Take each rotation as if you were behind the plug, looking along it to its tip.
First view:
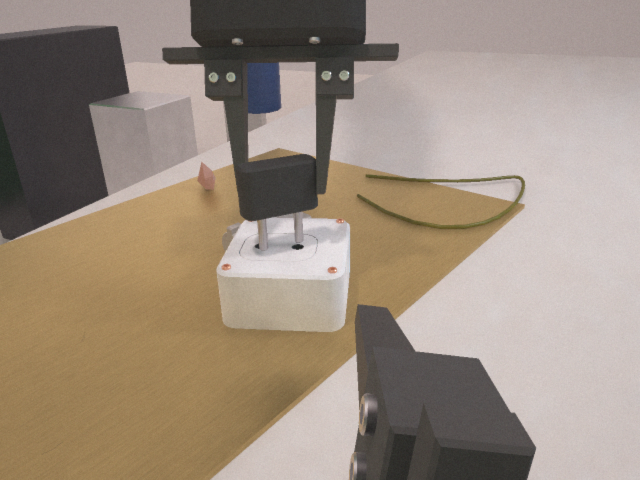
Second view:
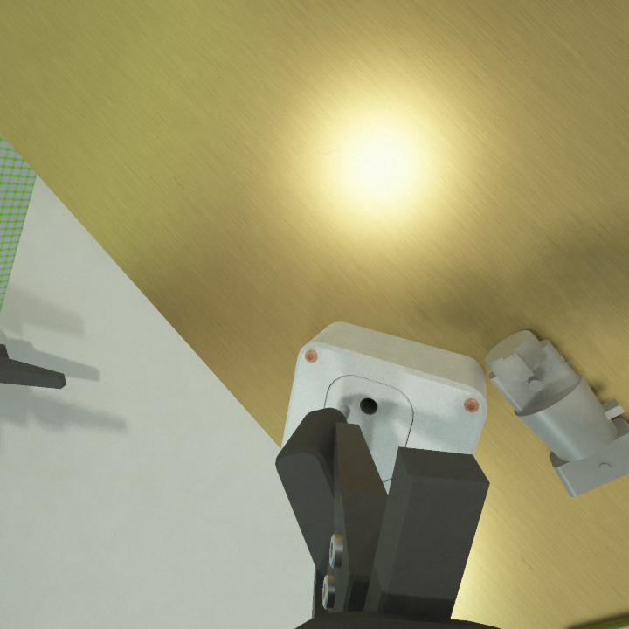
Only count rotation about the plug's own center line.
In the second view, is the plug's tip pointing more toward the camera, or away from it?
away
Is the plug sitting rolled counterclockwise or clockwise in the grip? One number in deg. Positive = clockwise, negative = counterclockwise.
-29
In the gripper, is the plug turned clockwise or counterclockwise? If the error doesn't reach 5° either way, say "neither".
counterclockwise
